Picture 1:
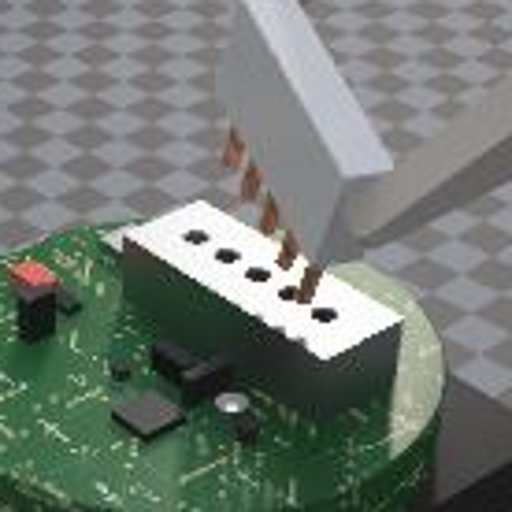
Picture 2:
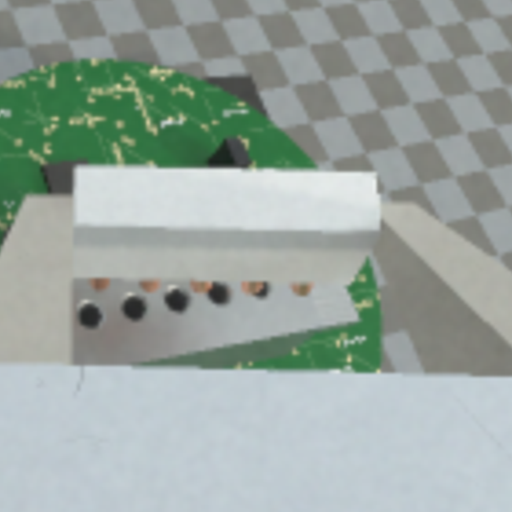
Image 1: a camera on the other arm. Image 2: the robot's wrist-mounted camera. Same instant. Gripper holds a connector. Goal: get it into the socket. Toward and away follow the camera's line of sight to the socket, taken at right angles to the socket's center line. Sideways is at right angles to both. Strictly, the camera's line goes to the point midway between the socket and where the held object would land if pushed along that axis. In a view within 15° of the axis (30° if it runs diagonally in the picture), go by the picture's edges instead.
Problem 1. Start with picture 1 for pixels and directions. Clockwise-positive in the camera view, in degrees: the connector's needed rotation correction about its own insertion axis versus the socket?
-18°

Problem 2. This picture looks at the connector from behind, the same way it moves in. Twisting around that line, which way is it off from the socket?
Clockwise.

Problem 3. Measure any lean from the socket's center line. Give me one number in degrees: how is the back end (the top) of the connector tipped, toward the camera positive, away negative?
+14°

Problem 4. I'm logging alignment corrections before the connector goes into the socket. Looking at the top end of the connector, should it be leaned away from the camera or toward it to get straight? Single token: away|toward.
away

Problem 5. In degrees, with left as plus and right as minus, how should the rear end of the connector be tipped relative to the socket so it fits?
+11°

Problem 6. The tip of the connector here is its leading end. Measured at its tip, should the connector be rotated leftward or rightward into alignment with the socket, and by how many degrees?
Rightward, 11°

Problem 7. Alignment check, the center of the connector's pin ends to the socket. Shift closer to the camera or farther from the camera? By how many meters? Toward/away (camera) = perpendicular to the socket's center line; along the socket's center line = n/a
Closer, 0.001 m
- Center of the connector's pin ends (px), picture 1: [265, 228]
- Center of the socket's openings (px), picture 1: [258, 274]
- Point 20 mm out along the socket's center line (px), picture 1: [265, 168]
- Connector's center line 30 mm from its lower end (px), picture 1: [313, 89]
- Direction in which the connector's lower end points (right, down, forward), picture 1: [-0.16, 0.54, 0.83]
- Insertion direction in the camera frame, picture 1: [0.01, 0.74, 0.67]
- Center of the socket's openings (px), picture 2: [177, 299]
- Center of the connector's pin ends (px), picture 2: [200, 284]
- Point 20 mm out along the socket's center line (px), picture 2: [228, 247]
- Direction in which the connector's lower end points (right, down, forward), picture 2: [0.01, 0.49, 0.87]
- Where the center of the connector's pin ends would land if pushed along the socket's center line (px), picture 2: [179, 305]
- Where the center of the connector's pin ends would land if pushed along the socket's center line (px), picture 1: [262, 272]
